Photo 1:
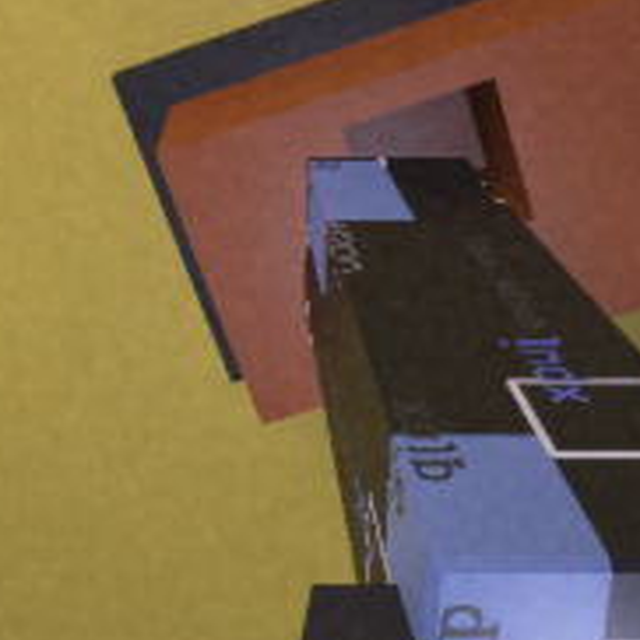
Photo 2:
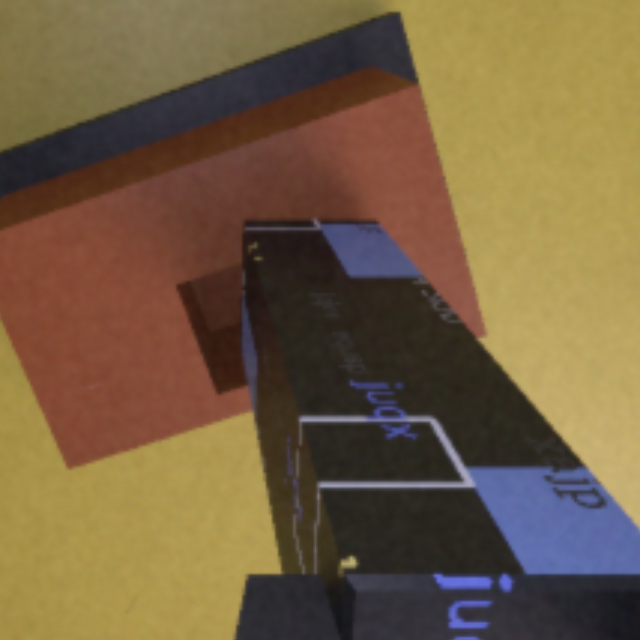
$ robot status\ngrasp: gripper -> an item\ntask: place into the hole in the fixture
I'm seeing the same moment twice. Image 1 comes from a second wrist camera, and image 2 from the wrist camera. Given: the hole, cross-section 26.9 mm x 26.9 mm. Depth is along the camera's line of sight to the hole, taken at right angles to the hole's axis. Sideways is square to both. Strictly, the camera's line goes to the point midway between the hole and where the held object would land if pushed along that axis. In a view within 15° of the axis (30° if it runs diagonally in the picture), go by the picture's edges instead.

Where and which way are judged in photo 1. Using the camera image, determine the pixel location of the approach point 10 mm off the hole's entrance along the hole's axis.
(451, 192)

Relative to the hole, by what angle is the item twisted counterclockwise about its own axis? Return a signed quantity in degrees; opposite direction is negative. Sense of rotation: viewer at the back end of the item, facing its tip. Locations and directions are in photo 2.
-19.5

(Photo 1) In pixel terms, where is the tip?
(381, 228)

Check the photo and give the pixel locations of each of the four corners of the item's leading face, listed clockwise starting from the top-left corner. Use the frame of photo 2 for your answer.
(246, 222), (371, 222), (363, 337), (243, 337)

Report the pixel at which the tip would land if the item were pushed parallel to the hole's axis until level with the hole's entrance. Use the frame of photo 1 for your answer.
(380, 225)

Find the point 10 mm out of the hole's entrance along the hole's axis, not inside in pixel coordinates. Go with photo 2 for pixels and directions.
(262, 341)

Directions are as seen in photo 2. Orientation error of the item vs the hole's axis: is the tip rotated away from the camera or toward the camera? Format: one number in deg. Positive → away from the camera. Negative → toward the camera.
0.0

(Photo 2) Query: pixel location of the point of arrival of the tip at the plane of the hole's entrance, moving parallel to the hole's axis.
(305, 278)

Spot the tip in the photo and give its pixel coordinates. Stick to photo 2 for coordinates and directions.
(306, 281)

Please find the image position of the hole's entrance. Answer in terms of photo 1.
(439, 174)

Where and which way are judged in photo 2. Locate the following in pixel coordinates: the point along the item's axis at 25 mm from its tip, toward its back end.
(328, 331)

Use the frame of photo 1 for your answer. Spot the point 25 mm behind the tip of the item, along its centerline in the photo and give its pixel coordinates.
(408, 285)

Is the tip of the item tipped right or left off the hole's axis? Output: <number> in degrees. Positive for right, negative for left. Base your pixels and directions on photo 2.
0.6

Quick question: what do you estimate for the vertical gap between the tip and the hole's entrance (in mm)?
1.4

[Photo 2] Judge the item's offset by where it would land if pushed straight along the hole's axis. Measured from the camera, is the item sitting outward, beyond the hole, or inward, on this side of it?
Inward

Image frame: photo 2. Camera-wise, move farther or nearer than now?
Farther

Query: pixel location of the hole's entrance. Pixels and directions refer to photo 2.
(257, 321)

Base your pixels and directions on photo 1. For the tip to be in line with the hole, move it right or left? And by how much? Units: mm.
13.1 mm right

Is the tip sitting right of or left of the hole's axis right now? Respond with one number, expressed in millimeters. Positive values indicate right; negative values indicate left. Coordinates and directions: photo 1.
-13.1
